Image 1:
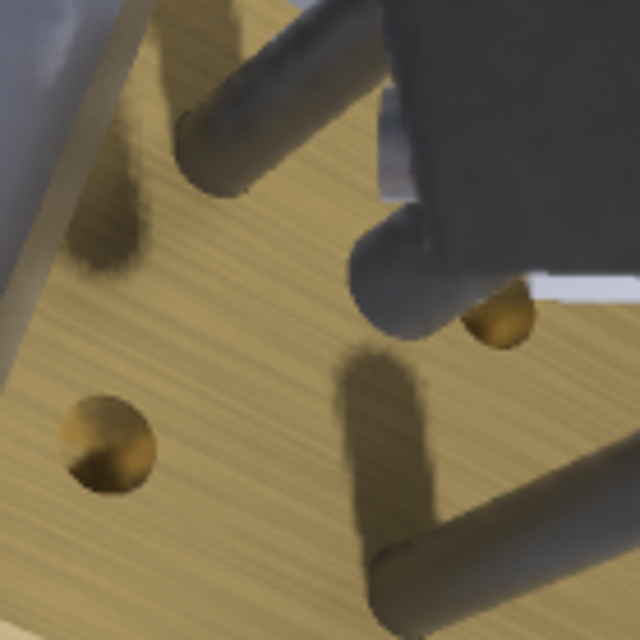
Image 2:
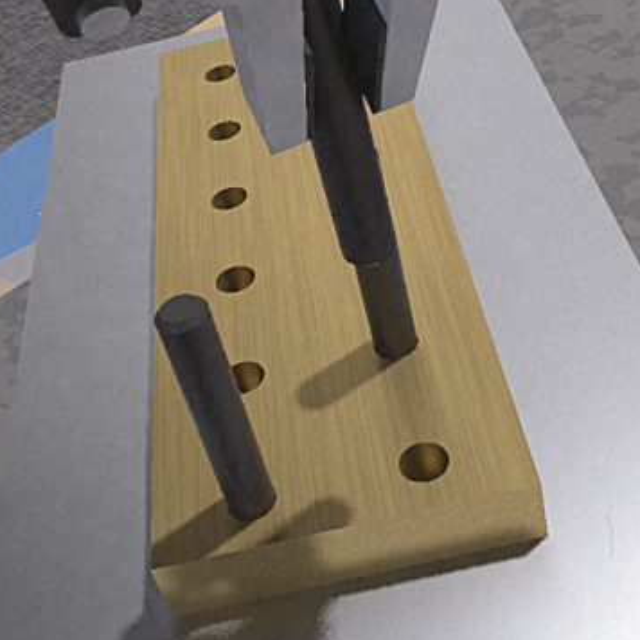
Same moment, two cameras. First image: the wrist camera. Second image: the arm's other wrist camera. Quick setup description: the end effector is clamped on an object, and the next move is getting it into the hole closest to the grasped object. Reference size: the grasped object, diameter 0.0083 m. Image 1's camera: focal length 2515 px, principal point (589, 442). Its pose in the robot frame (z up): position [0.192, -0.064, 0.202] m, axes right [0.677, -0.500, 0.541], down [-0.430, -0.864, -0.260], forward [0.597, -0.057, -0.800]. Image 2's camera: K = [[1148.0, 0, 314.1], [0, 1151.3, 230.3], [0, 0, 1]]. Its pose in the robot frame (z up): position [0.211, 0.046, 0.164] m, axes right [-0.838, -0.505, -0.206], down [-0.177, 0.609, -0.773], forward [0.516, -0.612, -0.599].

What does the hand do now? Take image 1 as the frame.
Move the object 2.9 mm to the left. Then slide it straight in.
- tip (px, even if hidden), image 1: (392, 288)
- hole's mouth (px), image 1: (107, 445)
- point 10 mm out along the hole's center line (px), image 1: (157, 411)
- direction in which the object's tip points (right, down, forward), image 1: [-0.54, 0.28, 0.79]
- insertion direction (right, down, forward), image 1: [-0.54, 0.26, 0.80]
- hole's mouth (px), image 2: (423, 462)
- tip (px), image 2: (370, 253)
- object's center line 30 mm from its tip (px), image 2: (325, 78)
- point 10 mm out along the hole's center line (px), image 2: (414, 421)
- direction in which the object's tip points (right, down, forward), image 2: [0.22, 0.76, 0.61]
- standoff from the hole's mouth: 43.4 mm
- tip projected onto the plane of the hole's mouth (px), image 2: (416, 450)
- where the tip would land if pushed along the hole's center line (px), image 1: (140, 451)
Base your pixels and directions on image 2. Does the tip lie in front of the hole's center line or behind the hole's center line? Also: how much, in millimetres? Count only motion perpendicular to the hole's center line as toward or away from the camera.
behind, 2.8 mm
